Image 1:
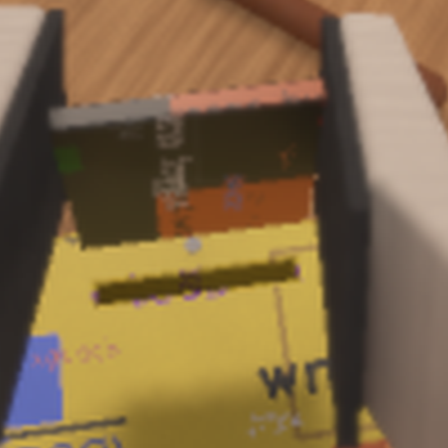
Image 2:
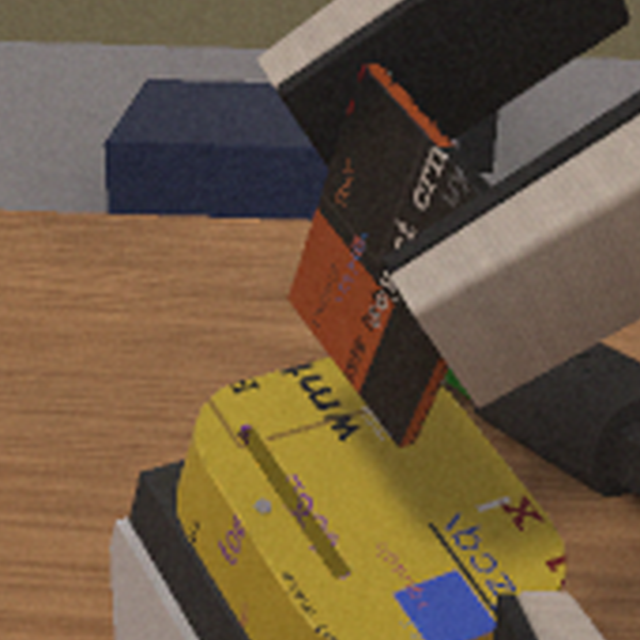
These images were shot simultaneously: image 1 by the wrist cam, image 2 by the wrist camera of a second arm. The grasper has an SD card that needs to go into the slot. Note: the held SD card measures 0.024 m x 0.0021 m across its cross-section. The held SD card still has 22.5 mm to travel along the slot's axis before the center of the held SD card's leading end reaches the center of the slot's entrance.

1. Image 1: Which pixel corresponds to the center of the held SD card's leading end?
x=194, y=227

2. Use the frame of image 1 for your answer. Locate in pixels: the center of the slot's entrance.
x=196, y=281

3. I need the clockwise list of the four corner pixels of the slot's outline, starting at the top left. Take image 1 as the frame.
x=95, y=284, x=294, y=258, x=297, y=278, x=96, y=304

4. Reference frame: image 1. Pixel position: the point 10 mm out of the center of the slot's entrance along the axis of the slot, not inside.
x=195, y=255

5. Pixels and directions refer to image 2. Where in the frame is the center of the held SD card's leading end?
x=348, y=370

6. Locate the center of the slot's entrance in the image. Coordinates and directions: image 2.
x=293, y=498

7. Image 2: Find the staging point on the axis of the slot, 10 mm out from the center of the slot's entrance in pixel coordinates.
x=313, y=445

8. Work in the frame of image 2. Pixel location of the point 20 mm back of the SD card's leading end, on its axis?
x=400, y=233

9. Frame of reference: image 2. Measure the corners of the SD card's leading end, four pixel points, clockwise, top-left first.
x=286, y=300, x=302, y=297, x=413, y=445, x=398, y=449

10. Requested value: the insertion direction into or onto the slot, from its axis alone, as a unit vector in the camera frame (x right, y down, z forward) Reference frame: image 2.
[-0.22, 0.66, 0.72]

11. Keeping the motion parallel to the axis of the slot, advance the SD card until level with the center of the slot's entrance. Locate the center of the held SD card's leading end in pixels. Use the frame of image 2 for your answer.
x=300, y=496

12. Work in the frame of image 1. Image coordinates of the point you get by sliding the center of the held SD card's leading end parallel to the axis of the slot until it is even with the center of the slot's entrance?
x=197, y=289

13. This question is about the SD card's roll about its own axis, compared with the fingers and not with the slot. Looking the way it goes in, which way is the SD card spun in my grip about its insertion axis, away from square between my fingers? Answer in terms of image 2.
Counterclockwise

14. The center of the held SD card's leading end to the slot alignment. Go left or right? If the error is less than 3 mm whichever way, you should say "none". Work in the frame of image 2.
none
